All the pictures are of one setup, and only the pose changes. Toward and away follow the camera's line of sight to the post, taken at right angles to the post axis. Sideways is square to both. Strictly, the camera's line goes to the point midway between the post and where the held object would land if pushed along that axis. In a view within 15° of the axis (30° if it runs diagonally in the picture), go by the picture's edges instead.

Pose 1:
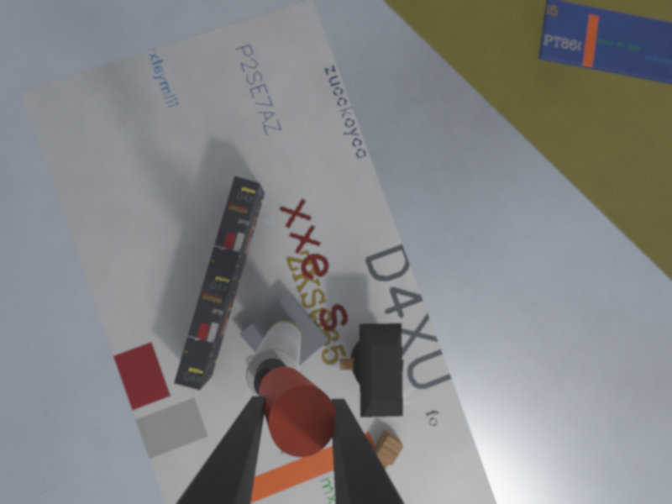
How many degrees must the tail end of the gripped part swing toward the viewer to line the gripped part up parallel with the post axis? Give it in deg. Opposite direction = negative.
-8
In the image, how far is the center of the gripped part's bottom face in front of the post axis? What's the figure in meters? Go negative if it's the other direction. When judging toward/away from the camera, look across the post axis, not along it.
0.0035
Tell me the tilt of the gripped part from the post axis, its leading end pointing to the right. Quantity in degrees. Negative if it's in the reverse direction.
-7
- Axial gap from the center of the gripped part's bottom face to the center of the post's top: 0.0108 m

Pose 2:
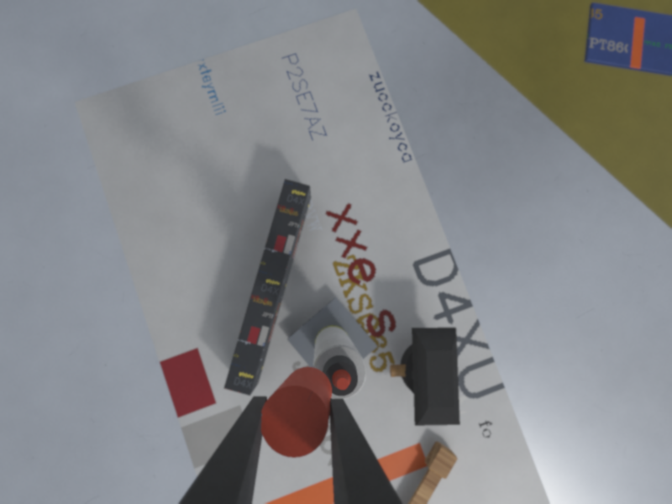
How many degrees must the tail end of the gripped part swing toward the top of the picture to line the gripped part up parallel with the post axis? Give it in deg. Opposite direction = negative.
-4
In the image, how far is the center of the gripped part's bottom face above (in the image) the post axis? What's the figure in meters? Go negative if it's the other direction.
-0.0018
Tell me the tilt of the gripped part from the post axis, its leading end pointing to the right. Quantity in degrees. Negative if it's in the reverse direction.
3
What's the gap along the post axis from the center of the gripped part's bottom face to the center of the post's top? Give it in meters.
Can't tell exactly from nearly end-on: roughly 0.0000 to 0.0110 m. A side view would help.

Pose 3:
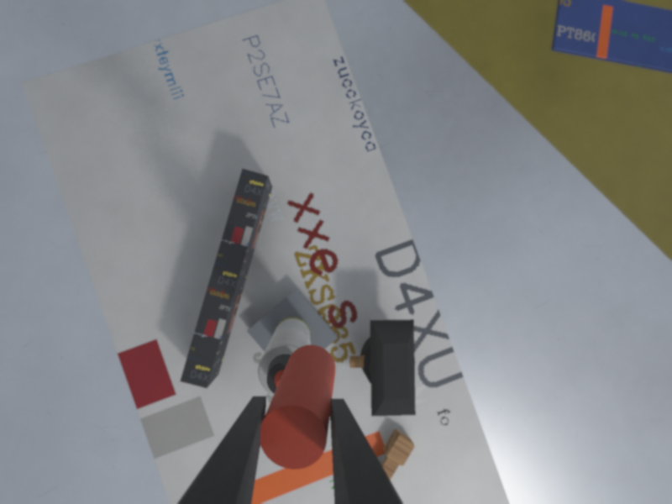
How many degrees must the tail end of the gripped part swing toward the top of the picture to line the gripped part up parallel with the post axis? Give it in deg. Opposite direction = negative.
10
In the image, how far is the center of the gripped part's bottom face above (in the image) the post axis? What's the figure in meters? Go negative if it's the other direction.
0.0068
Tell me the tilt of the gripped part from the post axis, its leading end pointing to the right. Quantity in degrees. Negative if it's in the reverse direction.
7
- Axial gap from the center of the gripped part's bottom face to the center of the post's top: 0.0034 m

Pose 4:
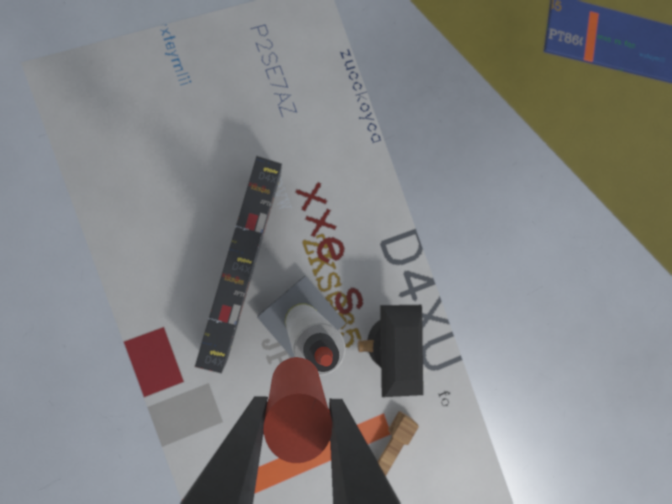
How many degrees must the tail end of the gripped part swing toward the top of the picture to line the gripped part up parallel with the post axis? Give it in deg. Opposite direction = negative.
0
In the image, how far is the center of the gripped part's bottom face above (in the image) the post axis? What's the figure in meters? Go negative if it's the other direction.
-0.0052
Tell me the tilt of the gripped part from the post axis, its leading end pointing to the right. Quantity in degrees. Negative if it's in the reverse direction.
3
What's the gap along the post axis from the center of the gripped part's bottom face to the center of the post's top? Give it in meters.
Can't tell exactly from nearly end-on: roughly 0.0000 to 0.0140 m. A side view would help.

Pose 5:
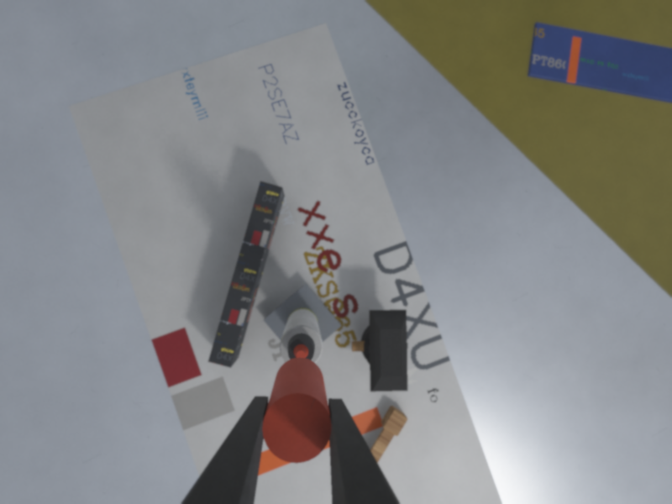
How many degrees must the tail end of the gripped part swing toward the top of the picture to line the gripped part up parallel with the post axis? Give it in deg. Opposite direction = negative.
0
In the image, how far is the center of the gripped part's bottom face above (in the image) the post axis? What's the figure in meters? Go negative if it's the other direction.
0.0000
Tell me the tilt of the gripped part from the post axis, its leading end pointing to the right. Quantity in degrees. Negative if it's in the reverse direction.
0
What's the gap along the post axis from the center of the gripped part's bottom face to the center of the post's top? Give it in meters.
Can't tell exactly from nearly end-on: roughly 0.0340 to 0.0550 m. A side view would help.

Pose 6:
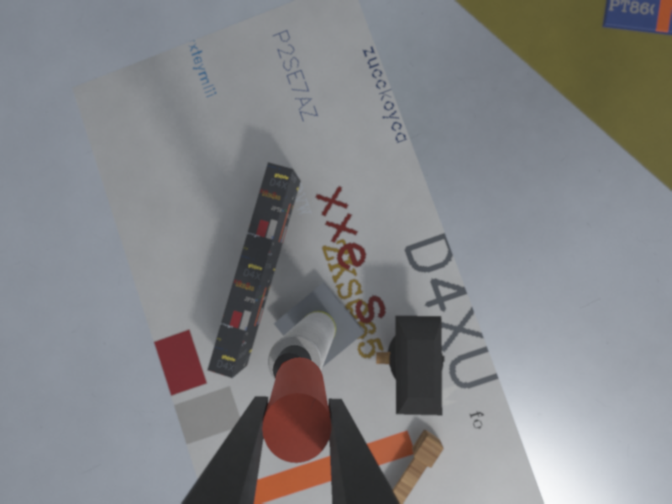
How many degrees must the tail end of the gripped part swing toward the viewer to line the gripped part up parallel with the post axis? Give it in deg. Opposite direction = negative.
-4
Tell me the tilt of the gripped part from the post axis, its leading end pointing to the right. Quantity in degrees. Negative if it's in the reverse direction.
-6
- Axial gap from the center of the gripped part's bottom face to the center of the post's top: 0.0012 m
